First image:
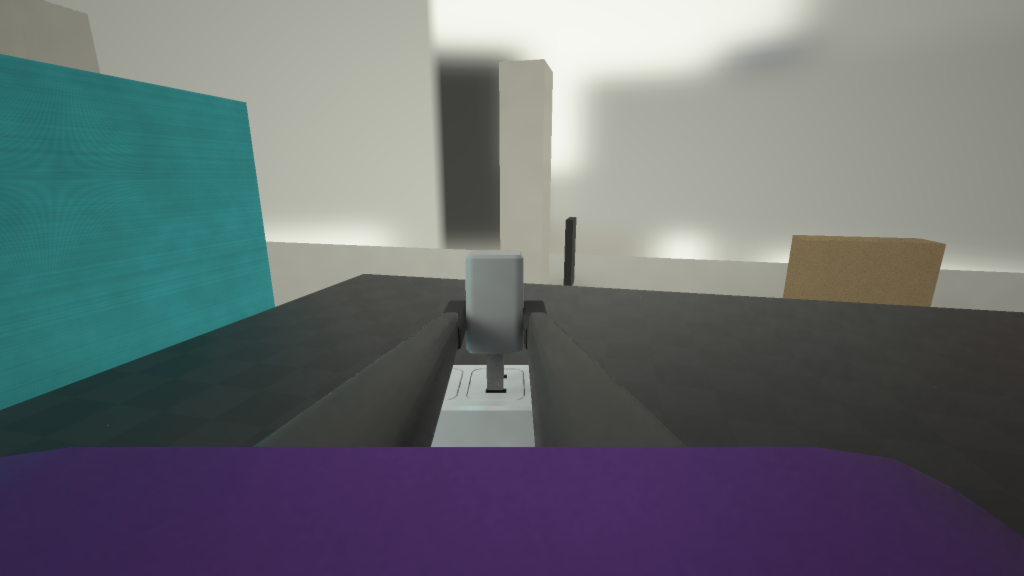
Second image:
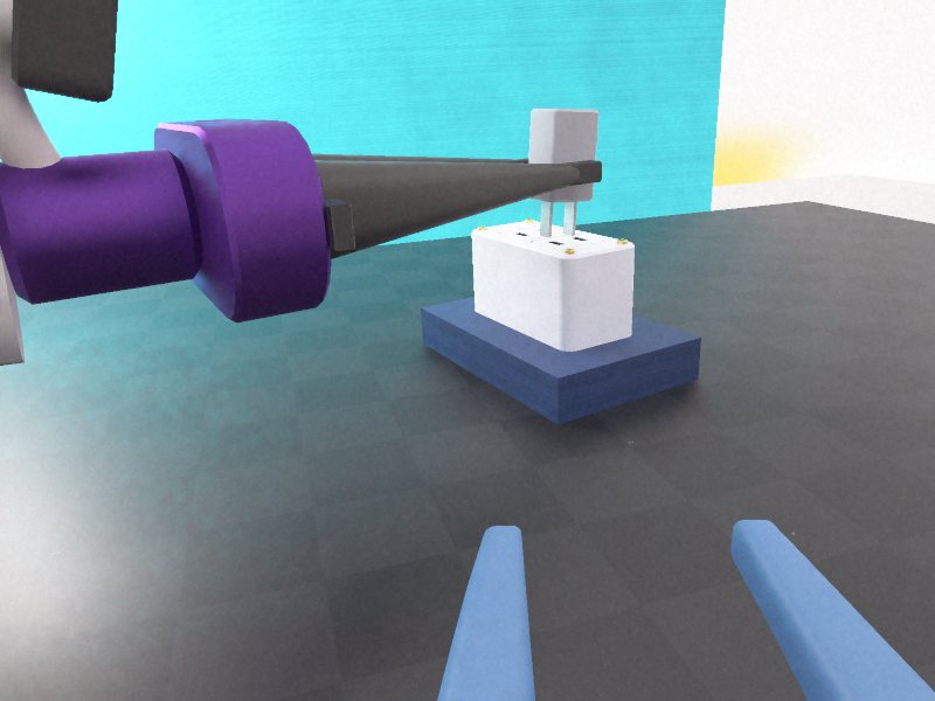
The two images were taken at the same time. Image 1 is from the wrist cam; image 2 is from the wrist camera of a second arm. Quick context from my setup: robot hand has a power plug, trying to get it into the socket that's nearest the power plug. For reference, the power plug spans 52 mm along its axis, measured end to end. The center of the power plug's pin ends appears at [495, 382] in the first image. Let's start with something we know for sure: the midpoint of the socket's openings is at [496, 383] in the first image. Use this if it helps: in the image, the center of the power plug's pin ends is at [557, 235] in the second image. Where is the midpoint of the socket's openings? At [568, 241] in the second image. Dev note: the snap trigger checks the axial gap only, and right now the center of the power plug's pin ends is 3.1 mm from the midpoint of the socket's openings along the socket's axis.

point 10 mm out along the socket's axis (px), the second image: [568, 218]
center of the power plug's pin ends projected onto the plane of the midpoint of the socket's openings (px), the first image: [495, 389]
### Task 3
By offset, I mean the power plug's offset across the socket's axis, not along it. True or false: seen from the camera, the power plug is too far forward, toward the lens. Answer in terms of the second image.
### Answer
True
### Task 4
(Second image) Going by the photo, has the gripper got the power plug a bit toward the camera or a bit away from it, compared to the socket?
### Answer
A bit toward the camera, 3 mm.
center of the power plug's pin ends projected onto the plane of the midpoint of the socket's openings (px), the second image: [557, 242]
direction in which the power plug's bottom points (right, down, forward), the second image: [-0.02, 0.95, 0.31]
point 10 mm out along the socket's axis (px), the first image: [496, 360]
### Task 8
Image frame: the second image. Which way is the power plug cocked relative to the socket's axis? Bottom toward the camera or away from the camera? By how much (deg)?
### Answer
2.6° toward
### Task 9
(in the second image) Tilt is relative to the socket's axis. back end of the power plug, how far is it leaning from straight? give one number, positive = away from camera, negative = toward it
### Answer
+2.6°
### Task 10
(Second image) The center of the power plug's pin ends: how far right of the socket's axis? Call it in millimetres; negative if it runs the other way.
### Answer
-5
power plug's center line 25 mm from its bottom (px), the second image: [560, 176]
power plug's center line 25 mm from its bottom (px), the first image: [495, 321]
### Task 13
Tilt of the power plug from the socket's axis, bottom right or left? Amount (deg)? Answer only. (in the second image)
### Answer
3.6° left
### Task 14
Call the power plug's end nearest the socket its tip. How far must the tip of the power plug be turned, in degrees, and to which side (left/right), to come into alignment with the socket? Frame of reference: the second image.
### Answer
3.6 degrees, right
